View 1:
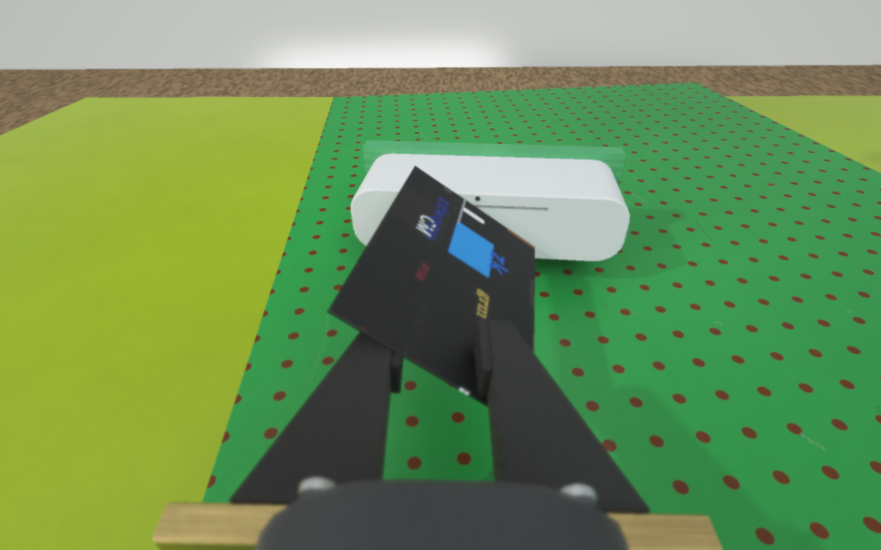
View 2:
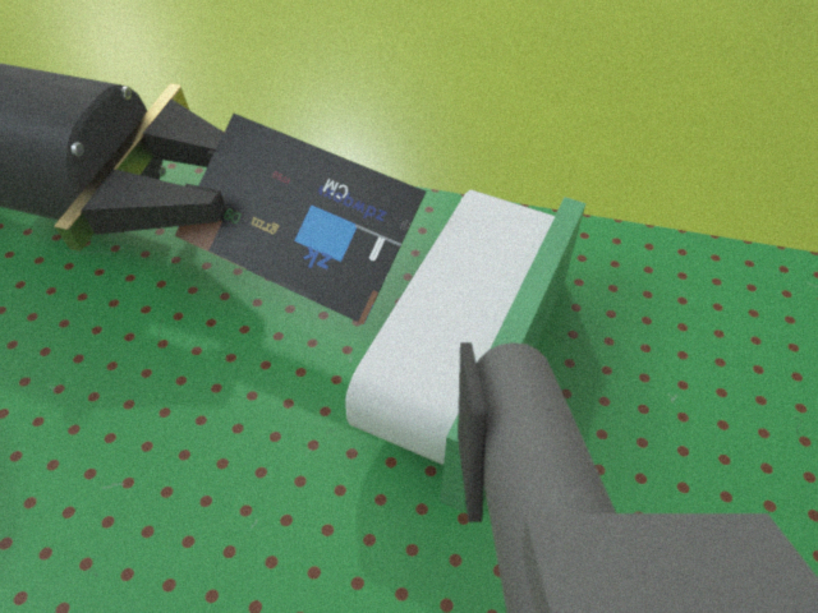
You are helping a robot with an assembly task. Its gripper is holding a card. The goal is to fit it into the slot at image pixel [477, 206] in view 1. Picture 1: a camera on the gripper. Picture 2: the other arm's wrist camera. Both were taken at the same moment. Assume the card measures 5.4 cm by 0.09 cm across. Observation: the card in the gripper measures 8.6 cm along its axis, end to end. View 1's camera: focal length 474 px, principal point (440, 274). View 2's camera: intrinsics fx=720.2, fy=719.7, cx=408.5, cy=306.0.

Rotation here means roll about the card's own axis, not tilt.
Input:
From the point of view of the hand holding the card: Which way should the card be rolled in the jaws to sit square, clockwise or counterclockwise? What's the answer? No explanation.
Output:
counterclockwise
